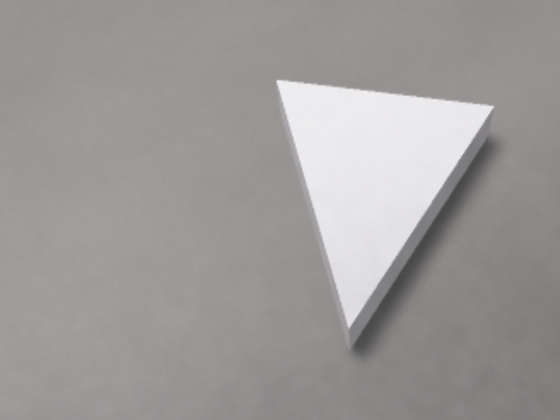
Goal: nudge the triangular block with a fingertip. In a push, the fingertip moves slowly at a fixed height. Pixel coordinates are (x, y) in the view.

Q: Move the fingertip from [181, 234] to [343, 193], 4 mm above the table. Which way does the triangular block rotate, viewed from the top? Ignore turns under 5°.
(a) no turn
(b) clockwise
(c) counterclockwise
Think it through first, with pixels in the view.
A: In the view, it goes mostly right.
The center of mass is at [373, 180]. Projected to the push's height, it's at [373, 186].
The push's line passes through the center of mass.
Pushing right, through the center of mass, slides it with almost no turn.
Answer: a
